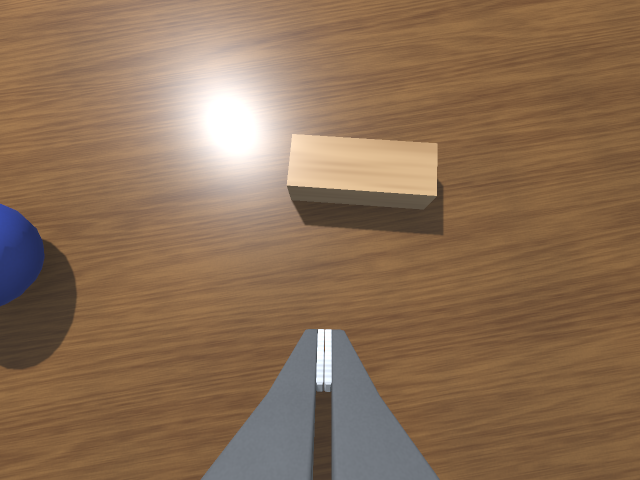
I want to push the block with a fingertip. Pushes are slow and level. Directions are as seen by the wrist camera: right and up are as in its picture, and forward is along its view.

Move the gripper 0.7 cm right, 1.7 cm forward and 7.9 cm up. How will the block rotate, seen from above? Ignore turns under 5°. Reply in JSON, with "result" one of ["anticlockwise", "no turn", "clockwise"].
{"result": "clockwise"}

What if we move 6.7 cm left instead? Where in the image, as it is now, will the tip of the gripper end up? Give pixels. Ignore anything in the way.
[137, 333]
